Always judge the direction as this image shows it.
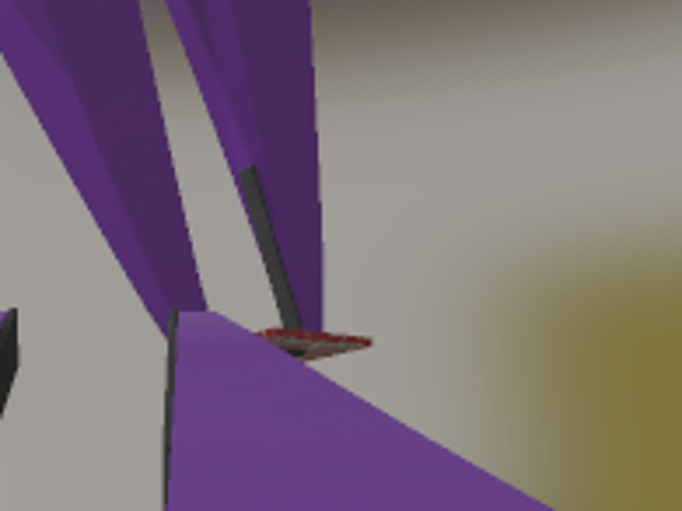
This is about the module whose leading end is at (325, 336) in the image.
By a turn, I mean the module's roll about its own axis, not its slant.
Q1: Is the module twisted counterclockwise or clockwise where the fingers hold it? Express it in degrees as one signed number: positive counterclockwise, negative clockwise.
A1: -20
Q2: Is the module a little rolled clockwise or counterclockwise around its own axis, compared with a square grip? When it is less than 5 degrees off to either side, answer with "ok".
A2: clockwise
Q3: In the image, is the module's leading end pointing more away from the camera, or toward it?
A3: toward
